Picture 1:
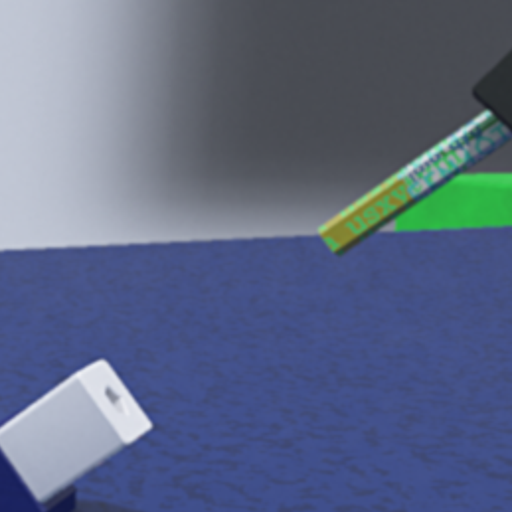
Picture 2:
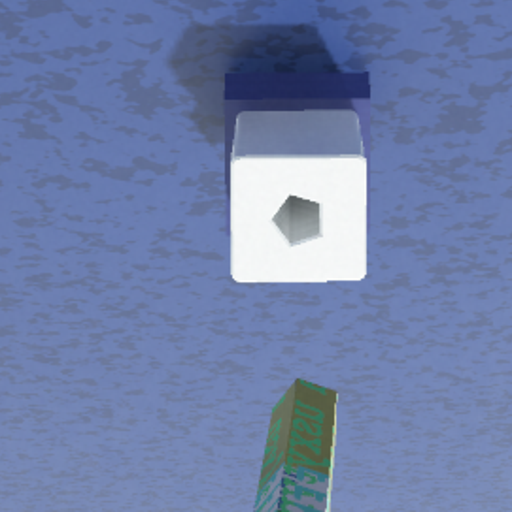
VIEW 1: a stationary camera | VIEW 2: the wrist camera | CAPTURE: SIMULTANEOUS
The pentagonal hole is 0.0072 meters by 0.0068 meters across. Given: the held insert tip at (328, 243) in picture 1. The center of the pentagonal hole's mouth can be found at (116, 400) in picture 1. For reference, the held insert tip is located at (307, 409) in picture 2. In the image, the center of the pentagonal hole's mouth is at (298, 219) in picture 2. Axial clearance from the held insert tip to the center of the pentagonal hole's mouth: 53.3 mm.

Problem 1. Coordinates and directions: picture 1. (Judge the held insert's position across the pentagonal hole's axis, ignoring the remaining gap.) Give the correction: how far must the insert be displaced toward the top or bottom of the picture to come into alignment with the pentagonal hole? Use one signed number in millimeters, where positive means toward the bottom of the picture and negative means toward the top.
+1.4 mm
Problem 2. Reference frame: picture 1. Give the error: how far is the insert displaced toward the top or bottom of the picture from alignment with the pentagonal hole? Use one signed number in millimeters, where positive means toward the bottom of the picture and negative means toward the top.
-1.4 mm
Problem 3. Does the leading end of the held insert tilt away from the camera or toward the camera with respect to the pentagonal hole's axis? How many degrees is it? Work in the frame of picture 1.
toward, 4°
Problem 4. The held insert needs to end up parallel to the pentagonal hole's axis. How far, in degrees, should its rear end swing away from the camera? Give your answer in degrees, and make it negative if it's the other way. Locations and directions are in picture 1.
-4
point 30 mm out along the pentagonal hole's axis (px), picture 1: (233, 318)
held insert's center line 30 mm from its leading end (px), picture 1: (471, 144)
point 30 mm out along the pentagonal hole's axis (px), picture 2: (299, 305)
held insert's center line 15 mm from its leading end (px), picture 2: (297, 485)
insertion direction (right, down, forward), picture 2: [-0.04, -0.16, 0.99]
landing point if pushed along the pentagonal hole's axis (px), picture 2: (303, 229)
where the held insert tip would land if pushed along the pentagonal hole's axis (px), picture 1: (111, 395)
